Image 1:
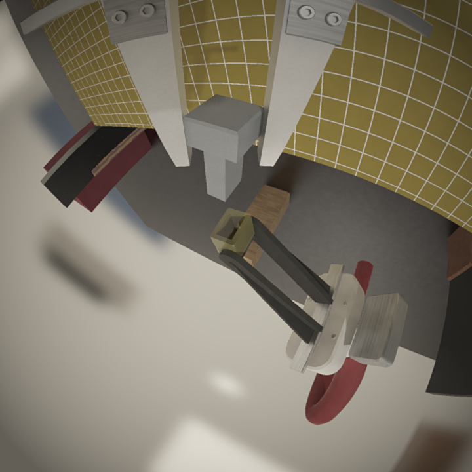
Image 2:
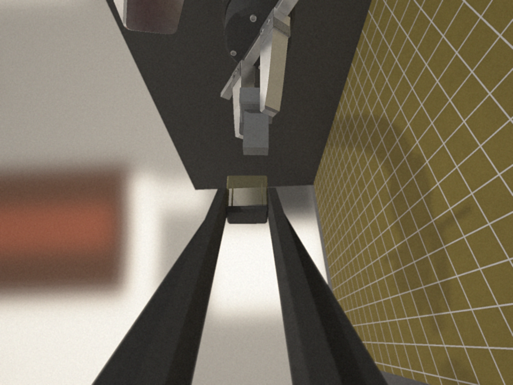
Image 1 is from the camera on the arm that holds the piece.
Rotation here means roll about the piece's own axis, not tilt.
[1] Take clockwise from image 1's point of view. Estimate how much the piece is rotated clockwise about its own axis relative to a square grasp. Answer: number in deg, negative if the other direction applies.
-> 30
